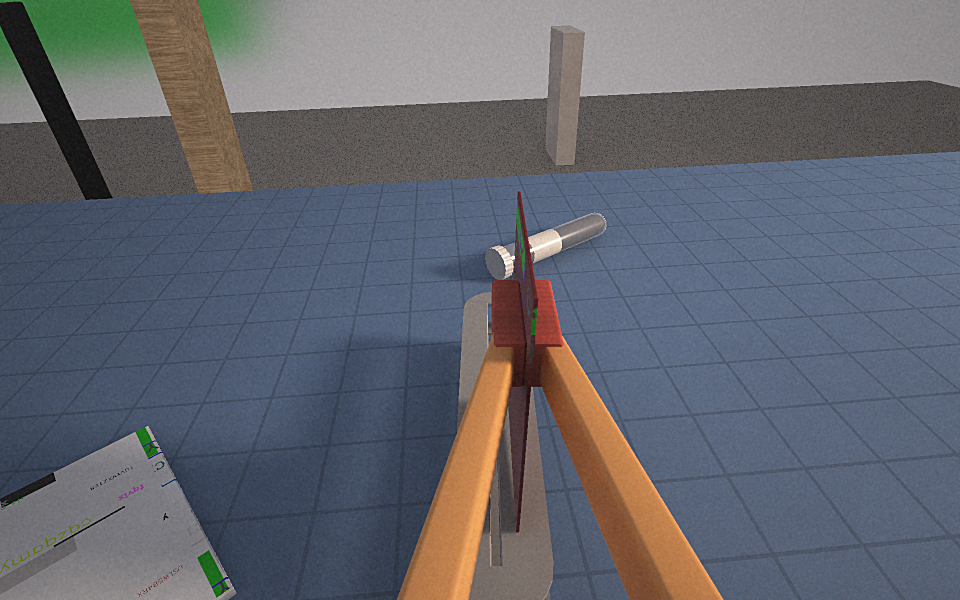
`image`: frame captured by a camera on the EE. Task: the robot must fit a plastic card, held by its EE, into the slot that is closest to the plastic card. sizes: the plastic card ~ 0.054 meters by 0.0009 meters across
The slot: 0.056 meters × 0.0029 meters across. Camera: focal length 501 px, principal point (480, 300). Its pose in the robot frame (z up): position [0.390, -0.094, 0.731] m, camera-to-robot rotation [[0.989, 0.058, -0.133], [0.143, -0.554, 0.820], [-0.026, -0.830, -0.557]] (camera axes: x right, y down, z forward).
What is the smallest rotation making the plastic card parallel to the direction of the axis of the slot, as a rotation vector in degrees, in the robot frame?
[-1, -2, 0]
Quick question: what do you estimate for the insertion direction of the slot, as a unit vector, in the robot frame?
[0.00, 0.00, -1.00]
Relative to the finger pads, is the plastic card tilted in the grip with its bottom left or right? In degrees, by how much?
0°
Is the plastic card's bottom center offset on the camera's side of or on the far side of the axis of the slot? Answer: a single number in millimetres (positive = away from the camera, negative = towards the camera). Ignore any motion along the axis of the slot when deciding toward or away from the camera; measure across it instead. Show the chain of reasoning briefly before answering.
Bottom at (512, 457), slot at (494, 481)
Gap along the axis ≈ 0.8 mm
Pushed straight in, it lands at (512, 459)
Its miss has a component of 22.1 px away from the camera
Scale that way ≈ 2.48 px/mm
Offset = 22.1 / 2.48 = 8.9 mm
So: 8.9
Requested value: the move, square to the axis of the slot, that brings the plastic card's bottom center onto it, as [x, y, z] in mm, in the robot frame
[-5.3, -9.5, 0.0]
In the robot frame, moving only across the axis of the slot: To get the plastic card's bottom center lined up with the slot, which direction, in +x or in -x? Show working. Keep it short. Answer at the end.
Move right ≈ -6.2 mm, along [0.99, 0.10, 0.00]
Move away from the camera ≈ -8.9 mm, along [-0.10, 0.99, 0.00]
x: -6.2 × 0.99 + -8.9 × -0.1 = -5.2 mm
So: -x
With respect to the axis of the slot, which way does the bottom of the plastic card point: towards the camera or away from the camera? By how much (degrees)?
1° away
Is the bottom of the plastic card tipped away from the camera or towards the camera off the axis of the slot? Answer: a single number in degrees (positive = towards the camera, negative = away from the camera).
-1
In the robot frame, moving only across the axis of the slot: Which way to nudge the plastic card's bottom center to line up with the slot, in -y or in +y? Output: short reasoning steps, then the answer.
Move right ≈ -6.2 mm, along [0.99, 0.10, 0.00]
Move away from the camera ≈ -8.9 mm, along [-0.10, 0.99, 0.00]
y: -6.2 × 0.1 + -8.9 × 0.99 = -9.4 mm
So: -y
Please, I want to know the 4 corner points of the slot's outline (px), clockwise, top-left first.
(489, 417), (496, 417), (501, 565), (491, 565)
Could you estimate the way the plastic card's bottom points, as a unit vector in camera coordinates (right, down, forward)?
[0.00, 0.82, 0.58]
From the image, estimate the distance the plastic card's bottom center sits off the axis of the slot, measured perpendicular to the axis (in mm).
10.9
